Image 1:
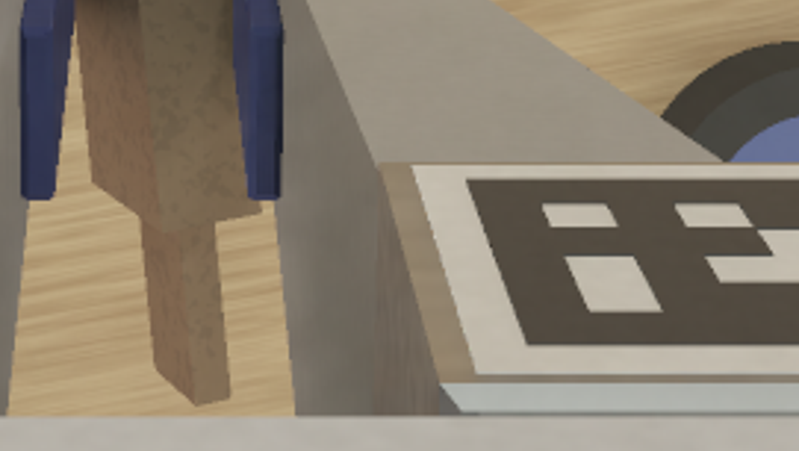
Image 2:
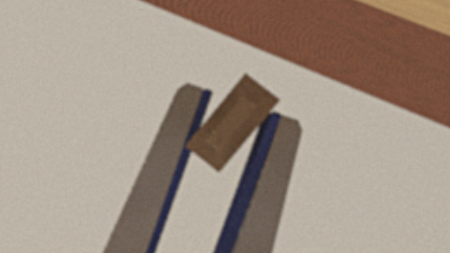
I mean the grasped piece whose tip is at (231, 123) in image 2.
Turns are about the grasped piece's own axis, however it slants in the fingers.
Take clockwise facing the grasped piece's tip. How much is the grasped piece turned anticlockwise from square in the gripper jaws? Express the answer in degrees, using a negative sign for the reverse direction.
-19.4

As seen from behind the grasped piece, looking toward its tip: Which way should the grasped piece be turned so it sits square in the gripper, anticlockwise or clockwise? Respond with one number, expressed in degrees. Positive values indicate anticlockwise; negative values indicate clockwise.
-19.4
